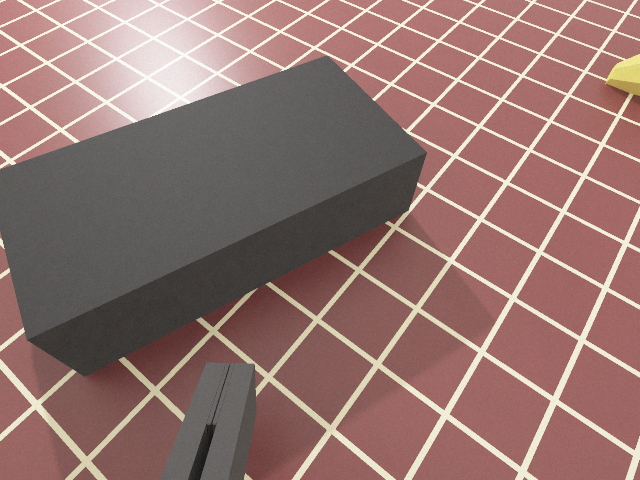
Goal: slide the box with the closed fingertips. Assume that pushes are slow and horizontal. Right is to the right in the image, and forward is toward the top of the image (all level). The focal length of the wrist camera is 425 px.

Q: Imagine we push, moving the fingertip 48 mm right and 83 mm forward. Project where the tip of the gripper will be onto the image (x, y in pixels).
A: [393, 151]

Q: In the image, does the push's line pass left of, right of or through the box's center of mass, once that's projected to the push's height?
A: Right of it

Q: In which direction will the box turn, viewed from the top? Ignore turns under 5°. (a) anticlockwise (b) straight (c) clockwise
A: a

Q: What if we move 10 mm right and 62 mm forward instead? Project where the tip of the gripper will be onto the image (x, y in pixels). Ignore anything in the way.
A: [282, 196]

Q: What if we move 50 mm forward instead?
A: [250, 224]

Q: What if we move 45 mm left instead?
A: [50, 386]

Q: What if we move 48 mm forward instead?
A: [250, 230]
